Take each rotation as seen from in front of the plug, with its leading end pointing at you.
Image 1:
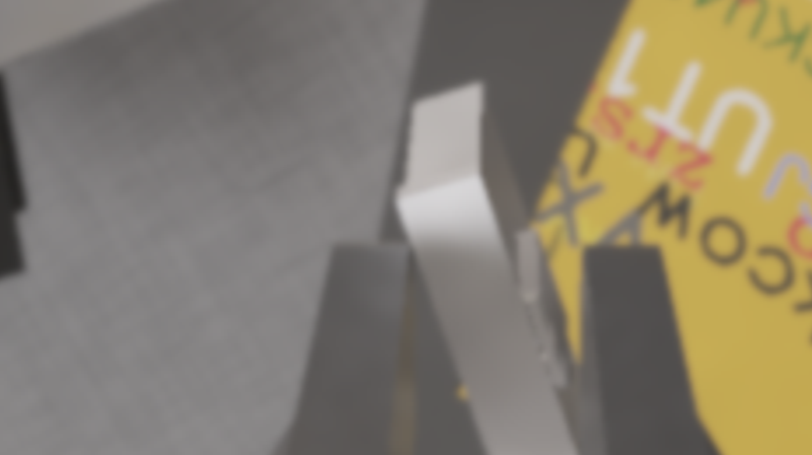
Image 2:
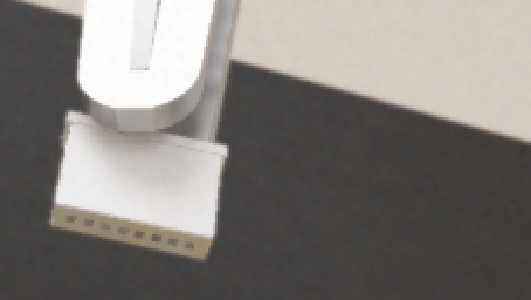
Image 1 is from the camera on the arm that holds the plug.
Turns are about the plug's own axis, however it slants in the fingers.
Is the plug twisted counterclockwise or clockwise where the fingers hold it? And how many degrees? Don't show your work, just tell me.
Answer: clockwise, 18°
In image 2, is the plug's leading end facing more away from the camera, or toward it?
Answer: toward
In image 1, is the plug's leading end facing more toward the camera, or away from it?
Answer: away
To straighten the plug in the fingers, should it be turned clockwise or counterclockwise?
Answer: counterclockwise
